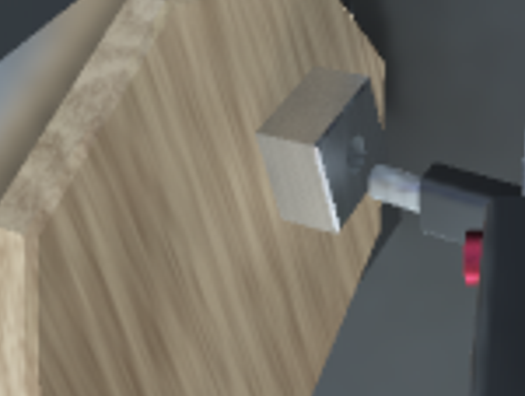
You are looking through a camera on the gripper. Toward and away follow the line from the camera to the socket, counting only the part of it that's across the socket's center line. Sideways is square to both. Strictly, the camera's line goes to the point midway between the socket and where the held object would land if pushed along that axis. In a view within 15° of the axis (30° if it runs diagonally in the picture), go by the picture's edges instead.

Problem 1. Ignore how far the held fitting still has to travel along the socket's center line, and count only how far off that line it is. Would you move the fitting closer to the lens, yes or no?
Yes
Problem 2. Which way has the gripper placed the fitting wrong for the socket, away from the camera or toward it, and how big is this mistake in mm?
Away from the camera, 1.7 mm.
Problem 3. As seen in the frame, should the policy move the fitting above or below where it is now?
Above
